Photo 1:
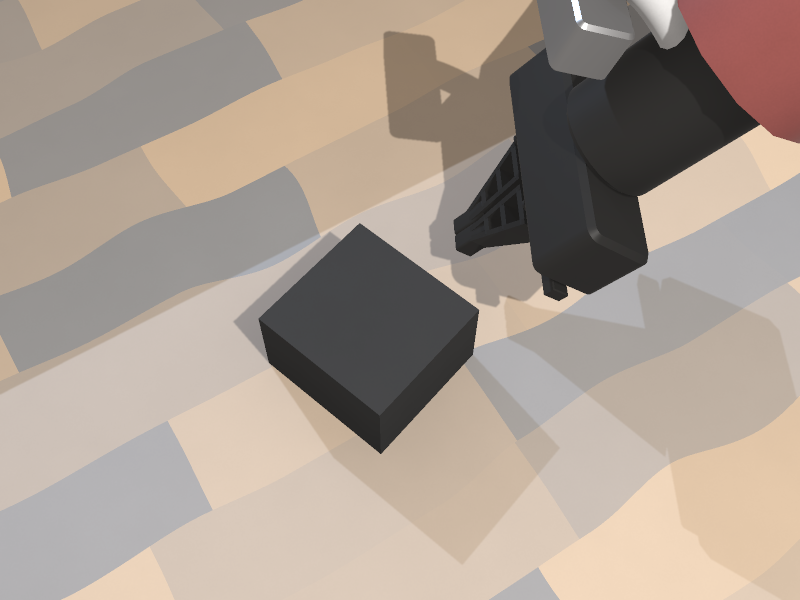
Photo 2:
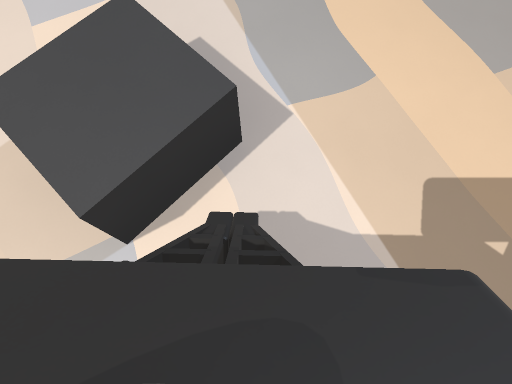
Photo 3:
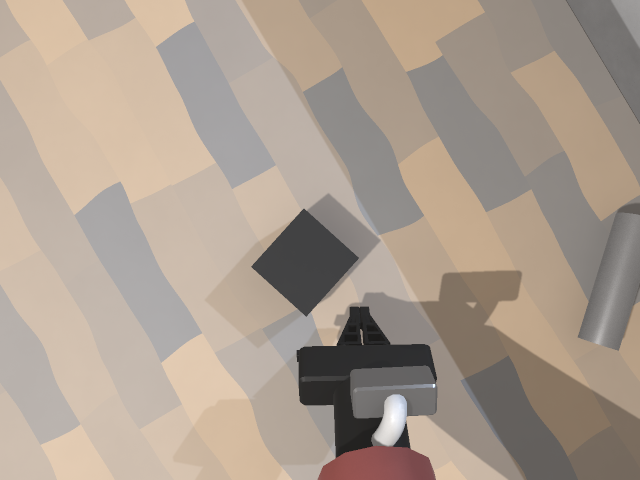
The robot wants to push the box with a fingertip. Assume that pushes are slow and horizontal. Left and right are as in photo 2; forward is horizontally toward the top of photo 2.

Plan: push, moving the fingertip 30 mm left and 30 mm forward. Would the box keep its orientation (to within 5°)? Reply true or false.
true

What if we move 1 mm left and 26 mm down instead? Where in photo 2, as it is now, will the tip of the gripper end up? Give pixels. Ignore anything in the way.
(237, 239)

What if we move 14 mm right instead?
(273, 225)

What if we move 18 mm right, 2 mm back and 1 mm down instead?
(285, 231)
